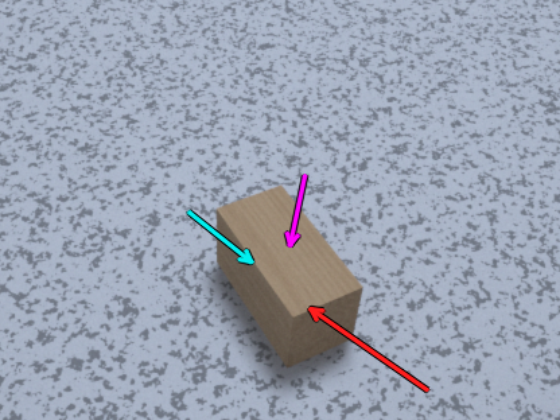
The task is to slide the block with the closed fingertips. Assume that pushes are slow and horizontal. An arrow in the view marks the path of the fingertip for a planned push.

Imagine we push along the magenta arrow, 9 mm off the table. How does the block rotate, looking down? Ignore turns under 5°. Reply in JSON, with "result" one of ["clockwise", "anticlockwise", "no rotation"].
{"result": "anticlockwise"}
